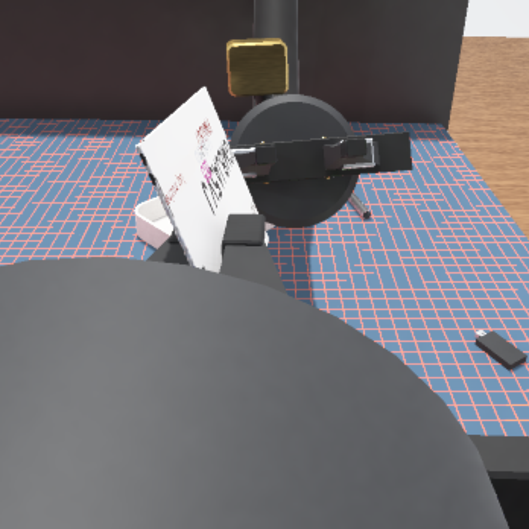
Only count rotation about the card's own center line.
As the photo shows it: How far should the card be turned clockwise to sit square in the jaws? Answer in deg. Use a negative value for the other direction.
23
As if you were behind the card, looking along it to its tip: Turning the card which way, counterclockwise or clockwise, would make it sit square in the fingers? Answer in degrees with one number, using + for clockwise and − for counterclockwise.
23
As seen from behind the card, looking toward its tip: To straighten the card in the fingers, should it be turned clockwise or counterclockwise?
Clockwise
